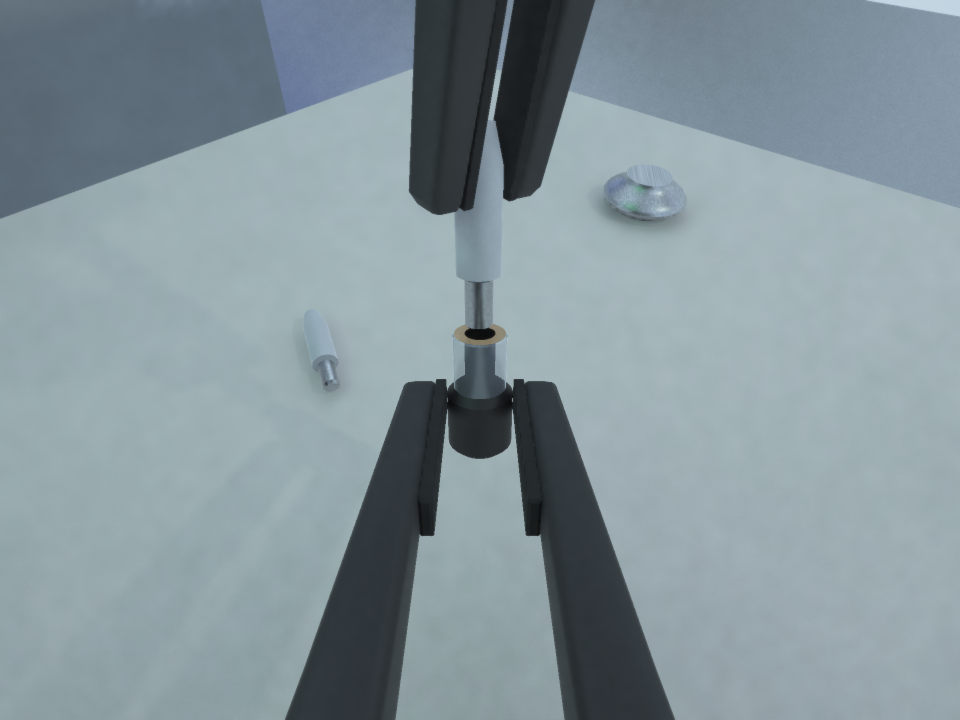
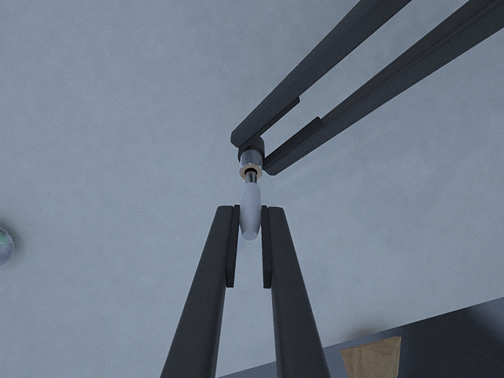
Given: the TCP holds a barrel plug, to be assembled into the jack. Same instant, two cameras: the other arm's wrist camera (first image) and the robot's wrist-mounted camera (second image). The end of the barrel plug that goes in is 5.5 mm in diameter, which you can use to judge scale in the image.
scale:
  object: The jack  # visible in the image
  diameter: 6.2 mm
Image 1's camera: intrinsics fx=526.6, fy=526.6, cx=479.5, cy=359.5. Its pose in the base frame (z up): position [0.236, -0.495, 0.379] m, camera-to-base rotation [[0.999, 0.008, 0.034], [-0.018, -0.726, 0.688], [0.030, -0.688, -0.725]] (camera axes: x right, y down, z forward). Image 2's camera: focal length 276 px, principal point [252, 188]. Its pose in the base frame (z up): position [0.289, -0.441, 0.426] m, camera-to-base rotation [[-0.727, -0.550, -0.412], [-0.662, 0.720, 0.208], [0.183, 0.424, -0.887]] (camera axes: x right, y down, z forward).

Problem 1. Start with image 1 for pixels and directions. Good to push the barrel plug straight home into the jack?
Yes. It's lined up and straight, so guide it straight in.
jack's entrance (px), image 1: [479, 333]
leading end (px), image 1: [479, 327]
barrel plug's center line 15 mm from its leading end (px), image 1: [478, 253]
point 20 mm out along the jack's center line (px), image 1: [479, 233]
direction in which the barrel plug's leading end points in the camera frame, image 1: [0.00, 0.88, 0.48]
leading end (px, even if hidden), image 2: [251, 174]
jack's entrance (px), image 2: [250, 172]
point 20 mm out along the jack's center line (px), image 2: [250, 201]
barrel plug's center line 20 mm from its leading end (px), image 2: [250, 203]
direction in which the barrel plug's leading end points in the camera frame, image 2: [0.01, -0.64, 0.77]
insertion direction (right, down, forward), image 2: [0.01, -0.64, 0.77]
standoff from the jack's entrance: 1 mm
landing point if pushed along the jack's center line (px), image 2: [251, 173]
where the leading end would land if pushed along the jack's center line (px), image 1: [479, 333]
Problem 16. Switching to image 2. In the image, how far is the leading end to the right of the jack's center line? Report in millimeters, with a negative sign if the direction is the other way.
0
